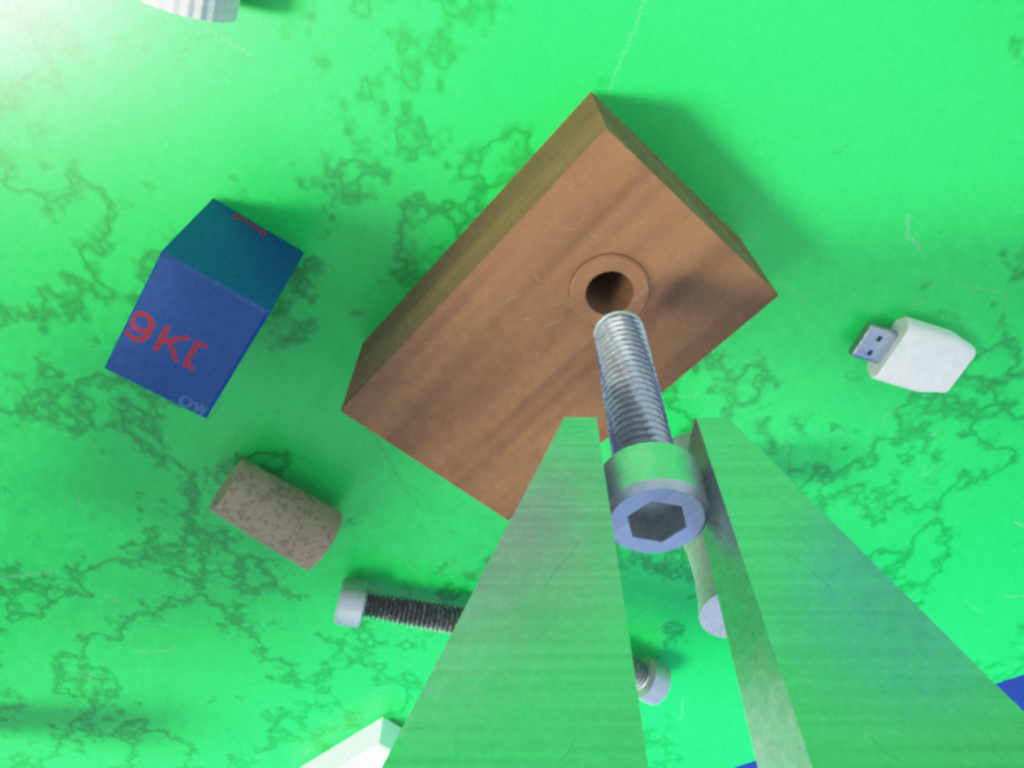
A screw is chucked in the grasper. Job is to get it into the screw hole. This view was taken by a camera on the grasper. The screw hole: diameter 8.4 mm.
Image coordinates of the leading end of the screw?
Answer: (618, 331)

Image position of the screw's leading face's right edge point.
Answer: (643, 325)

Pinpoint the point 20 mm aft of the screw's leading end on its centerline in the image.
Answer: (635, 414)

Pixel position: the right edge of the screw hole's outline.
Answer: (633, 287)

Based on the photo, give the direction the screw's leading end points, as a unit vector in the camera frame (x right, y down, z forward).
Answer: [0.00, -0.61, 0.79]

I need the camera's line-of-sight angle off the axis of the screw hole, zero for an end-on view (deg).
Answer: 27

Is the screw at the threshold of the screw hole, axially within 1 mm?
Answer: no

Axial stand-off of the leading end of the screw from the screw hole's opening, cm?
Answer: 1.5 cm

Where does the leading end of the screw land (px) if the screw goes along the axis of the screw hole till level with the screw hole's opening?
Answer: (608, 288)

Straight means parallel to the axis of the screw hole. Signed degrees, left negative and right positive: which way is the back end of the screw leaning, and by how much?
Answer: -2°

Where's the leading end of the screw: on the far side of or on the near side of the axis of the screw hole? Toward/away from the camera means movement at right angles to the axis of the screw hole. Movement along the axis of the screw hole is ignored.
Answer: near side

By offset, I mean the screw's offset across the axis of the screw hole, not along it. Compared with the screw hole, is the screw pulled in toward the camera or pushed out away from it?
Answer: Pulled in

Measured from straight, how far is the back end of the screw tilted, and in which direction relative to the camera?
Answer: 4°, away from the camera

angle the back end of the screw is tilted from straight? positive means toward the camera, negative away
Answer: -4°

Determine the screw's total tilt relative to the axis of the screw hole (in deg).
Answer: 5
